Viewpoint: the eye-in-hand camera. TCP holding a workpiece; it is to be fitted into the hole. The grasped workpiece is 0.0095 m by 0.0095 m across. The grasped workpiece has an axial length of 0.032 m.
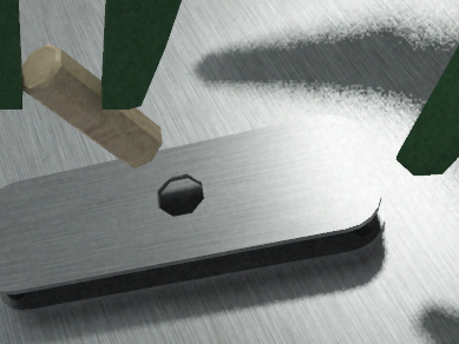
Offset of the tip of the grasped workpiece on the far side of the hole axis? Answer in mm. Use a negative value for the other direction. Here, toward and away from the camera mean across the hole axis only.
-8.2
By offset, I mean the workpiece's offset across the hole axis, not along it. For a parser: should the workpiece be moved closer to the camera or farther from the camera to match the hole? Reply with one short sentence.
It should be moved farther from the camera.
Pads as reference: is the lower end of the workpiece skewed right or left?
Right
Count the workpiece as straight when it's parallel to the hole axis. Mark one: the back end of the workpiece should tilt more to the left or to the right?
right
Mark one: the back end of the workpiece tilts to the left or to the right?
left
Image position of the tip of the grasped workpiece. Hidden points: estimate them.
(143, 146)
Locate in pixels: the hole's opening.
(180, 195)
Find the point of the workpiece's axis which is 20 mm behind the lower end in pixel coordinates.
(80, 98)
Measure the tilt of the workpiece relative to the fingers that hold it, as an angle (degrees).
40
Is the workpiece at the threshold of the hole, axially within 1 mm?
No
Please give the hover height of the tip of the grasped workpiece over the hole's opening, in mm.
32.9
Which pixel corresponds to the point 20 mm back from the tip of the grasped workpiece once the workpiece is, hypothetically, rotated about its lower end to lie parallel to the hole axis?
(113, 84)
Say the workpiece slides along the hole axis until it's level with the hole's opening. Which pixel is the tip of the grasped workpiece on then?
(183, 227)
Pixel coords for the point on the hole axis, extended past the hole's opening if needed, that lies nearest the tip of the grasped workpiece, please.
(140, 111)
